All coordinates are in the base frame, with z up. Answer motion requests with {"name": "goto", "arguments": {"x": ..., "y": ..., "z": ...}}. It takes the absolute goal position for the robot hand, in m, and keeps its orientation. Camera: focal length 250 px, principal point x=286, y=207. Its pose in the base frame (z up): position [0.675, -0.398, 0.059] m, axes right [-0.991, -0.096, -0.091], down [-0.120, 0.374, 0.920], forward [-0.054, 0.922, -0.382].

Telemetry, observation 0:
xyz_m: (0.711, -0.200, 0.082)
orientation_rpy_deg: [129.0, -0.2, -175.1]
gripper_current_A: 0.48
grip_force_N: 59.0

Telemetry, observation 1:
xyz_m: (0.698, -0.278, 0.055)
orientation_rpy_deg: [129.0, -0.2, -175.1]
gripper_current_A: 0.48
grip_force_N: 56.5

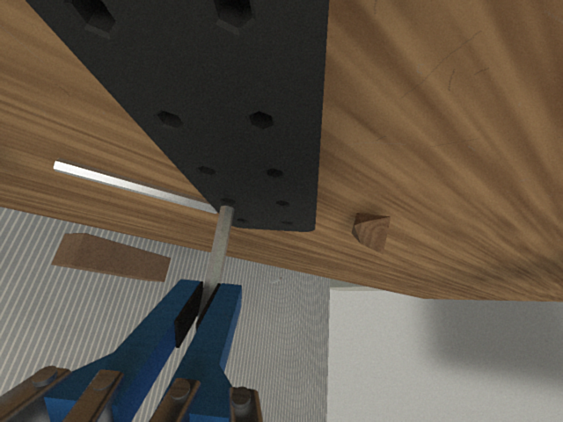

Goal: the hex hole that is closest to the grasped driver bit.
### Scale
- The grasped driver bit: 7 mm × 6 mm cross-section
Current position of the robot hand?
(0.698, -0.278, 0.055)
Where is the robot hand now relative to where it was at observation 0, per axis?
(-0.013, -0.078, -0.027)
